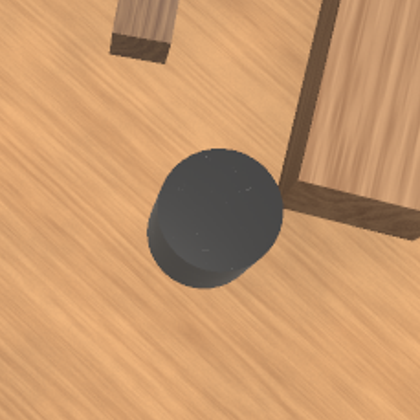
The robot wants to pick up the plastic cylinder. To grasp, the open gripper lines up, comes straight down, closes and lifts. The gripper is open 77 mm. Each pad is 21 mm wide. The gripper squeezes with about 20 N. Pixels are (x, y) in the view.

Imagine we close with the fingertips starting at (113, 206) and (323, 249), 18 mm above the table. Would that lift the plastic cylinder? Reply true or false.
true
